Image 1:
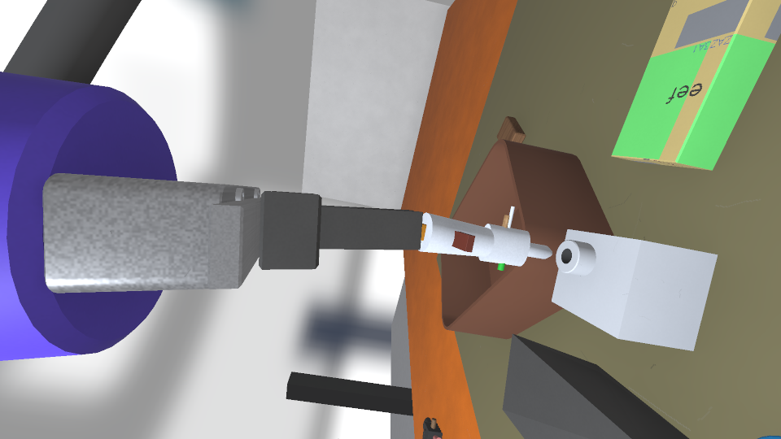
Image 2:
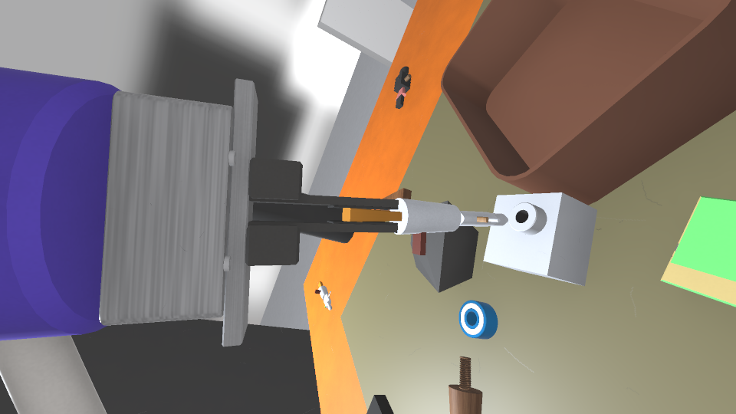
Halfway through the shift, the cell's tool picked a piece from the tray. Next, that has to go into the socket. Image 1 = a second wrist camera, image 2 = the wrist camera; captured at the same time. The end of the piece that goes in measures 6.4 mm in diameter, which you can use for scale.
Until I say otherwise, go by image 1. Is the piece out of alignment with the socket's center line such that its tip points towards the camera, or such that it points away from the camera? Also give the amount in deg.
Away, 13 degrees
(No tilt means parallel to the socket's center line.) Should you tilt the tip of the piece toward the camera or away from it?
toward
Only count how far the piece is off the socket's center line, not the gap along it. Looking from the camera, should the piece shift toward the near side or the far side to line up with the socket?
Far side
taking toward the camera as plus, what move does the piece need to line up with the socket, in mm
-5 mm
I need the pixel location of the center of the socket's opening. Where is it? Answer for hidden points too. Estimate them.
(566, 256)
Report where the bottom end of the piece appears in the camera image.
(549, 253)
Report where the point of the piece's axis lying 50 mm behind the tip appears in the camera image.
(457, 237)
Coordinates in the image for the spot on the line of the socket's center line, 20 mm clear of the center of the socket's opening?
(527, 249)
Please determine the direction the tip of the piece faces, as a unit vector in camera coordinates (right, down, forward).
[0.94, 0.16, 0.31]
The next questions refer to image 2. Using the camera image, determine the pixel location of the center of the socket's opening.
(521, 216)
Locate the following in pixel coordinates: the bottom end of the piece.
(505, 219)
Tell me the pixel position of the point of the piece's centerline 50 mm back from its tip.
(427, 217)
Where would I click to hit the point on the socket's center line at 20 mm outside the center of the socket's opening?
(496, 206)
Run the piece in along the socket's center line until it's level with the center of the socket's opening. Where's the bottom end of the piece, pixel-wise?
(520, 225)
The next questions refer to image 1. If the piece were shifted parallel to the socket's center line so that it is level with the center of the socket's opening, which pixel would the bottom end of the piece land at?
(573, 257)
